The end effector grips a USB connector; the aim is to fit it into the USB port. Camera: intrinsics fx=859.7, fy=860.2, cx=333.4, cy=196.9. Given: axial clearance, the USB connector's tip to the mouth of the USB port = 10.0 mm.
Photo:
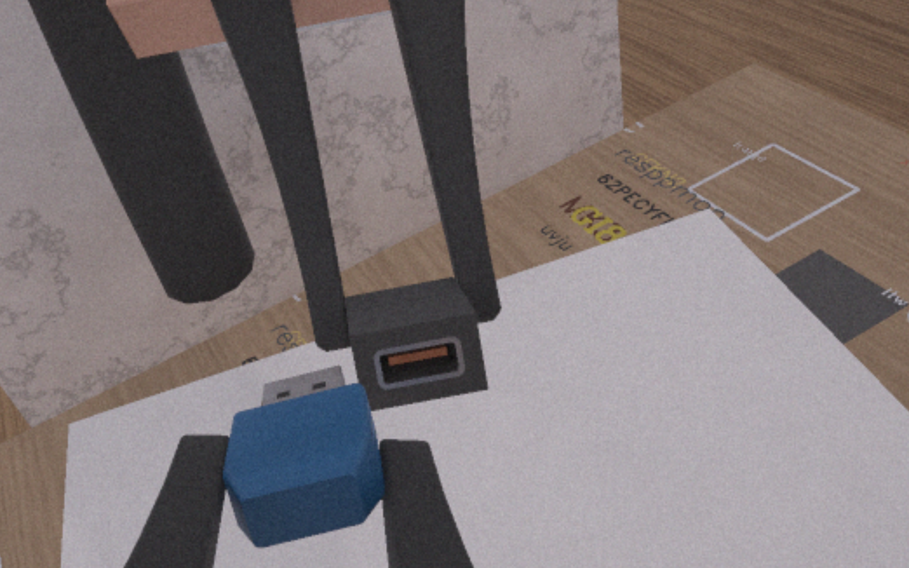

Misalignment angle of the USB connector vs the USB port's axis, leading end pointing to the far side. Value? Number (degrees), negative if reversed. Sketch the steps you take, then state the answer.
If it were straight, the USB connector would be seen about 22° from end-on
It's seen about 25° from end-on
Its back end leans 25 - 22 = 3° to the far side, so its leading end points to the near side
Final answer: -3

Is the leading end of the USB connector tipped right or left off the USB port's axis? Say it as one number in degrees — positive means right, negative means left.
0

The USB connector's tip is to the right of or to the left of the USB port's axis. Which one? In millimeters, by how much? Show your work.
Leading end at (305, 387), USB port at (419, 363)
Gap along the axis ≈ 10.0 mm
Pushed straight in, it lands at (306, 363)
Its miss has a component of 111.8 px left
Scale that way ≈ 6.15 px/mm
Offset = 111.8 / 6.15 = 18.2 mm
Final answer: 18.2 mm left

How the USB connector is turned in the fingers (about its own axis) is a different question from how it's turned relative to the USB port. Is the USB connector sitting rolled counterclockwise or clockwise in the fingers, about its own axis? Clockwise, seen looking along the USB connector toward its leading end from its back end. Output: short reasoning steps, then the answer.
Across its leading end, its midline runs from (267, 396) to (344, 377)
Square in the fingers, that would run from (265, 386) to (345, 388)
So it's rolled about 16° counterclockwise
Final answer: Counterclockwise

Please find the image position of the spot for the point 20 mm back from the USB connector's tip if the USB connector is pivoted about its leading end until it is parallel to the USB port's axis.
(303, 446)
